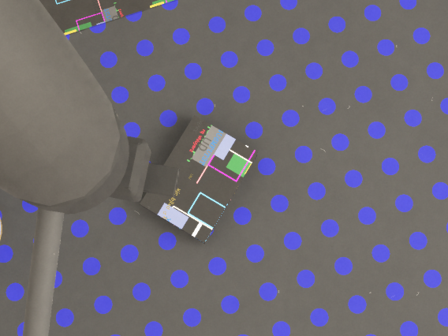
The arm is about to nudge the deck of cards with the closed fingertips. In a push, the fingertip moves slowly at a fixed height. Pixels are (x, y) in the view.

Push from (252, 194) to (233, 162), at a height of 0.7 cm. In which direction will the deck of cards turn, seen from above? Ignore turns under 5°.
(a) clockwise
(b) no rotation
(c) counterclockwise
c
